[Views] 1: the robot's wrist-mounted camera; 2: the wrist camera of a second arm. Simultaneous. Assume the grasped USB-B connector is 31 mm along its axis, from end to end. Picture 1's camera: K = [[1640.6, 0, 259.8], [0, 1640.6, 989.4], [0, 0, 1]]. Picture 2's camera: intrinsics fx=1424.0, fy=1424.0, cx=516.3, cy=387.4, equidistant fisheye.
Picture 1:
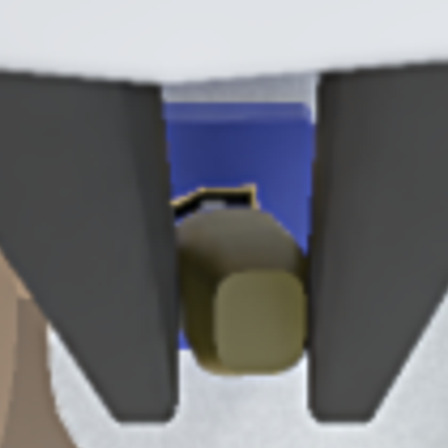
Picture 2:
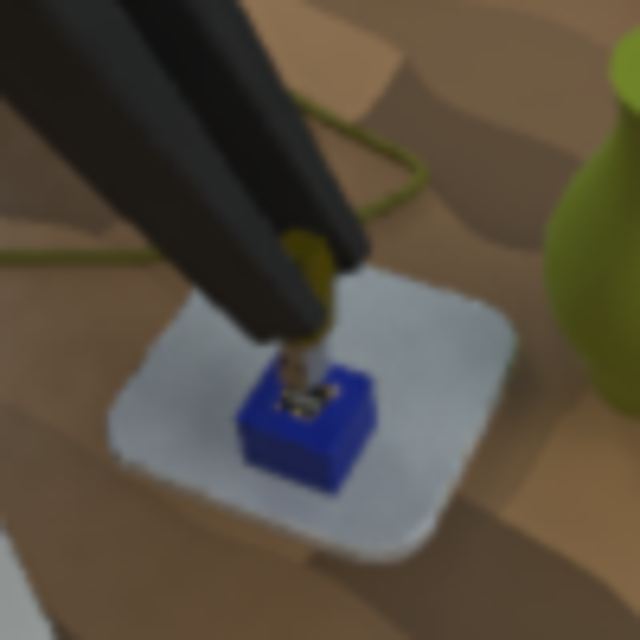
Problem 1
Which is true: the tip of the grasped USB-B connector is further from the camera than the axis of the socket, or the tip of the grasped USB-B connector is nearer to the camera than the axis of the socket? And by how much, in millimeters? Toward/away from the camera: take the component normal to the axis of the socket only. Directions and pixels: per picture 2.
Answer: 0.0 mm

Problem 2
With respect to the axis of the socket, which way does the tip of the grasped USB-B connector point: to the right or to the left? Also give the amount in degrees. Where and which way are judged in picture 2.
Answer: left, 5°

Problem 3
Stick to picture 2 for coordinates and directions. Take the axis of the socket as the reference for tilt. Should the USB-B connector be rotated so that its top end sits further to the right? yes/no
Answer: no

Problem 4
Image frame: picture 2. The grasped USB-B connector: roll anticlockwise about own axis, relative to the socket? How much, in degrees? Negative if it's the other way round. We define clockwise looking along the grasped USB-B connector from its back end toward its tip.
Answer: -1

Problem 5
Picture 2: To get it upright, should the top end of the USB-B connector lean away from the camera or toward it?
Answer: toward

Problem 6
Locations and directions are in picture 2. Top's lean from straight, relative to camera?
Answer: 7° away from the camera.
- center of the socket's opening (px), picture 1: (213, 238)
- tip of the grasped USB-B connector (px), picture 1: (212, 251)
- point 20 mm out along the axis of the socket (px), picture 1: (208, 279)
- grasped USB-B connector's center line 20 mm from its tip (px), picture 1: (241, 294)
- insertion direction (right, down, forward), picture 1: [0.00, -0.56, 0.83]
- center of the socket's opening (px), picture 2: (304, 397)
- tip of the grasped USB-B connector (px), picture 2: (302, 375)
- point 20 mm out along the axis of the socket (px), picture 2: (295, 329)
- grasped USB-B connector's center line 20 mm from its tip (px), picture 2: (300, 294)
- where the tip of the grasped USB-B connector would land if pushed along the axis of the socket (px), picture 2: (304, 397)
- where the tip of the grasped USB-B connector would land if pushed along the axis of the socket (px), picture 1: (213, 239)

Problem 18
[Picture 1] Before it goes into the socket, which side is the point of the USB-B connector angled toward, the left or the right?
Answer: It's angled toward the left.
